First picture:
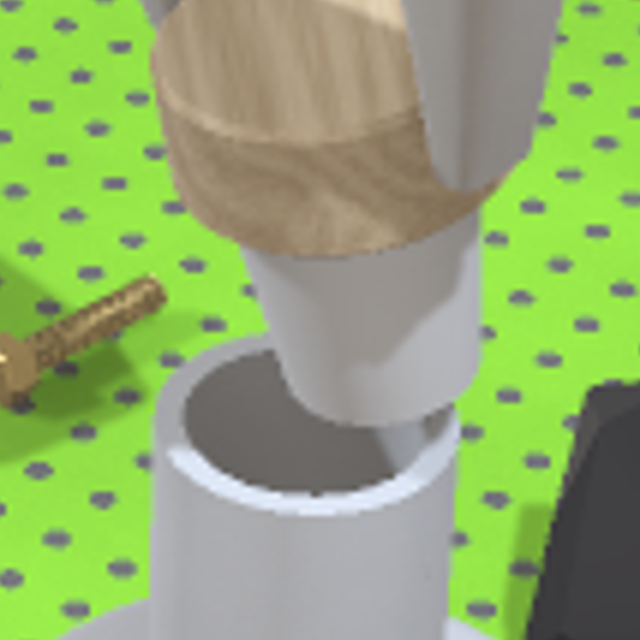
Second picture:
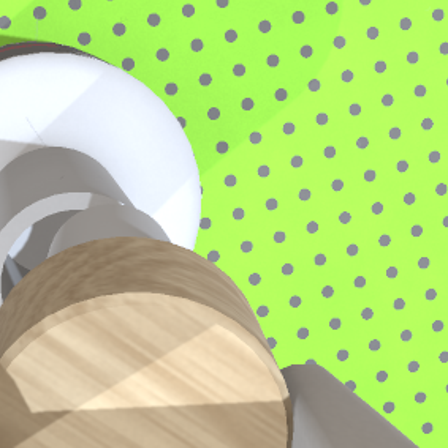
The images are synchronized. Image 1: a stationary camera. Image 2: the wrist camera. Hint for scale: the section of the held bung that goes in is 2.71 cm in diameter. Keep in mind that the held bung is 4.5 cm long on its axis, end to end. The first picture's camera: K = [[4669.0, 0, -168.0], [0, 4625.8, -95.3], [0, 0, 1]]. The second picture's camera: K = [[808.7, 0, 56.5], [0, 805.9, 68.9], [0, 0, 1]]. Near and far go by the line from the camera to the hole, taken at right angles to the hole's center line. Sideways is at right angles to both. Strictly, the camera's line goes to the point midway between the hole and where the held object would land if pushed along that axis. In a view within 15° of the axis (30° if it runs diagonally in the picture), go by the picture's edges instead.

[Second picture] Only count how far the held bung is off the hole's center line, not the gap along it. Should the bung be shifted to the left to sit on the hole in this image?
Yes
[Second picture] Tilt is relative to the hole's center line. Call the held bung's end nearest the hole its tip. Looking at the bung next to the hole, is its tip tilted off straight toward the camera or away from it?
Its tip is tilted off toward the camera.
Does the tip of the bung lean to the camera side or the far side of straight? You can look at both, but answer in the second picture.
It leans to the camera side, by 6°.
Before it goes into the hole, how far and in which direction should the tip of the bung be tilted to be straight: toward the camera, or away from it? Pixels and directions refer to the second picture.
6° away from the camera
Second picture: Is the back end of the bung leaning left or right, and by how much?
Left, 8°
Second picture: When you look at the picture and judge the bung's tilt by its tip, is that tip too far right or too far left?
The tip is too far right.
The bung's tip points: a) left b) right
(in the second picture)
b
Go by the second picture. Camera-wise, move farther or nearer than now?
Farther
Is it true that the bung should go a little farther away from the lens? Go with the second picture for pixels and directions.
Yes
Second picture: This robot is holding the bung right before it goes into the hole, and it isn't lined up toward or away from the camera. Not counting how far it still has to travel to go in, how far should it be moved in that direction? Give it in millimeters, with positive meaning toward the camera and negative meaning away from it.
-4 mm
